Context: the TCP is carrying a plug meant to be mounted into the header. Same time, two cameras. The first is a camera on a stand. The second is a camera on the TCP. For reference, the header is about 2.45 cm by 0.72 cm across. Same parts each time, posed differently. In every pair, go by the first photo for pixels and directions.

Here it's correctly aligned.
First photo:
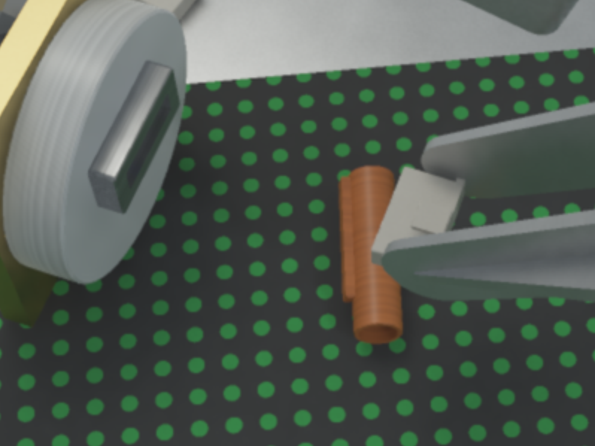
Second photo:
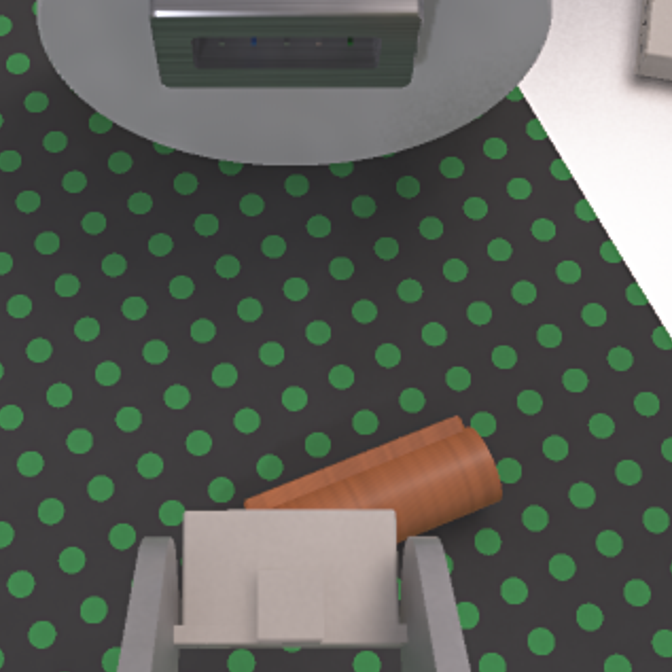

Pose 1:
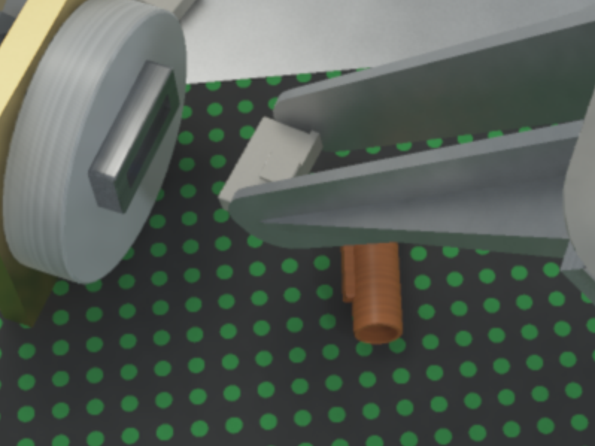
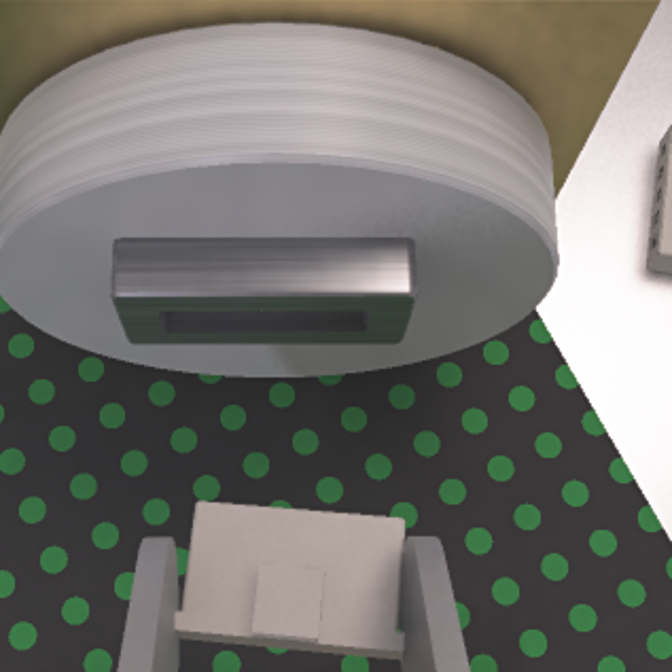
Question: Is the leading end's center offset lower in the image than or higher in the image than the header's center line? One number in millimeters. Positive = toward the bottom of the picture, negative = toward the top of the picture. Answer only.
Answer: -2
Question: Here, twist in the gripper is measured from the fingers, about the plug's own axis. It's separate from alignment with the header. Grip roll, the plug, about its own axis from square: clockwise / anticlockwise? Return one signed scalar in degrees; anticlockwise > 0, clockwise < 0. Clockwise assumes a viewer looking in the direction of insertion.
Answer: 5.2
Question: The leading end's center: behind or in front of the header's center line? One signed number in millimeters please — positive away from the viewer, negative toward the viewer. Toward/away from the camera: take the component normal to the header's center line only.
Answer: 6
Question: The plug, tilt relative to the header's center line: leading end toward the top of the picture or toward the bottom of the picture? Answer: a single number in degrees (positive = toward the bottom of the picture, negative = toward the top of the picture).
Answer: -4.2
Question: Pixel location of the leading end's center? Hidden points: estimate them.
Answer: (243, 162)
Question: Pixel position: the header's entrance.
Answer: (149, 140)
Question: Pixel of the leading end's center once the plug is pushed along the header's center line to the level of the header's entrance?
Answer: (158, 136)
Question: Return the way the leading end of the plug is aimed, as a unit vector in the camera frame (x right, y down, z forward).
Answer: [-0.90, -0.34, 0.27]
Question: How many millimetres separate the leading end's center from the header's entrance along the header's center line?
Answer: 22 mm
